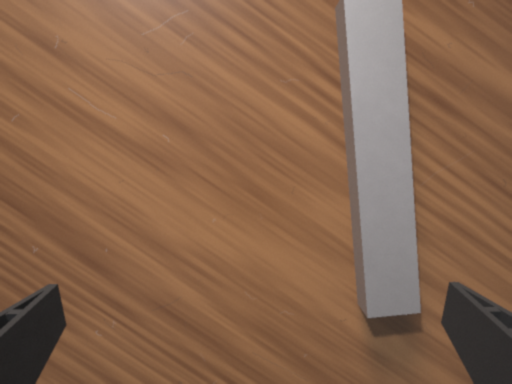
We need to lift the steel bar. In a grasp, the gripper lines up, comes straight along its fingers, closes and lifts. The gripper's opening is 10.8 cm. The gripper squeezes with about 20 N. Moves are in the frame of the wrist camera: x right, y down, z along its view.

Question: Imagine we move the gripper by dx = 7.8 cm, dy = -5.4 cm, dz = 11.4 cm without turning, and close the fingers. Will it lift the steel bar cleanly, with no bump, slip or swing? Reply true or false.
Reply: true

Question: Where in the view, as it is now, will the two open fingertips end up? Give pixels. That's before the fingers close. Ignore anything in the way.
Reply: [296, 153] and [485, 153]

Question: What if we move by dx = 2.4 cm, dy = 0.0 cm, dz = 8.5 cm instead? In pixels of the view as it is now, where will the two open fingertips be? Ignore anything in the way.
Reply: [194, 255] and [410, 254]

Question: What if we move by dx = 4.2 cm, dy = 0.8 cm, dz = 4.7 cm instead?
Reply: [225, 291] and [494, 289]

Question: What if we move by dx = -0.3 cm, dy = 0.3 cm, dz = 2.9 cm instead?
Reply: [93, 289] and [396, 288]

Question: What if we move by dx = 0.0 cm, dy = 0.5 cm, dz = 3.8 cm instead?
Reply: [111, 289] and [397, 287]
